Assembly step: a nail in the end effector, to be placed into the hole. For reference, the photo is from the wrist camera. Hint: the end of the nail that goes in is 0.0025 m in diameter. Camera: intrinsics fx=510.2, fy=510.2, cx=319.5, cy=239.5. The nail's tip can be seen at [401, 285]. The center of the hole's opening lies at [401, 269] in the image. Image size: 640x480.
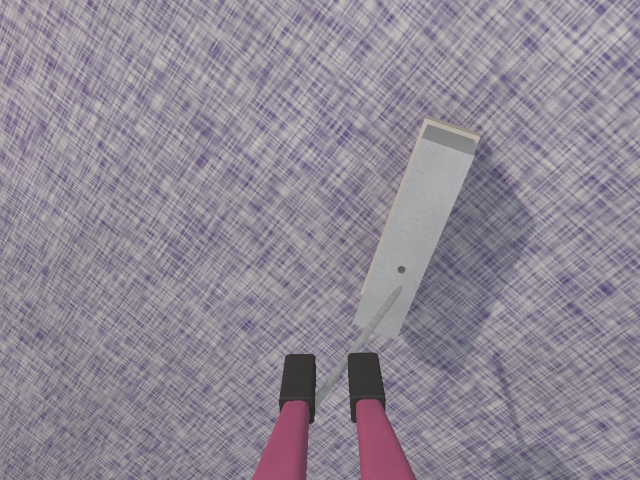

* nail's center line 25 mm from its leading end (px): [368, 331]
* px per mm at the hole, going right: 2.7
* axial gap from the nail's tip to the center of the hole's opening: 14.1 mm
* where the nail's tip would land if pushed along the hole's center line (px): [406, 268]
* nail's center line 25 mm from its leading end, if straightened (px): [391, 323]

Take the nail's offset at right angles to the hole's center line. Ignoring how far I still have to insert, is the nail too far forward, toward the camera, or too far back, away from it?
It's too far forward.

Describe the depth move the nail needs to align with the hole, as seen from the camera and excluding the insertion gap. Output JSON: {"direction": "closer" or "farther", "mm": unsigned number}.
{"direction": "farther", "mm": 1.1}

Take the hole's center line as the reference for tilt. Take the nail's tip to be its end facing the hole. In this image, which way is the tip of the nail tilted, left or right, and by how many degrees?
Right, 15 degrees

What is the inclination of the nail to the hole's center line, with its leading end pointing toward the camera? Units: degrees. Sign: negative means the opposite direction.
16

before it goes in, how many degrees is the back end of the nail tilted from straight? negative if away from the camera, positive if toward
-16°
